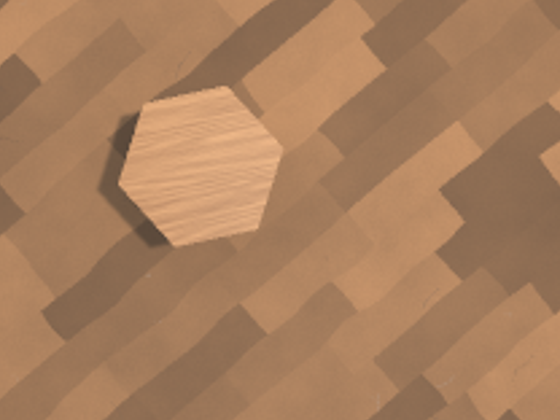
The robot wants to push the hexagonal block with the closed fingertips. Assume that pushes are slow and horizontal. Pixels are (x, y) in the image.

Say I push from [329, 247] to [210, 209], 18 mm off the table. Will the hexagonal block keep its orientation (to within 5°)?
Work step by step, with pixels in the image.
In the image, it goes mostly left.
The center of mass is at [197, 169].
The push's line passes below the center of mass.
Pushing left, below the center of mass, turns it clockwise.
Answer: No.
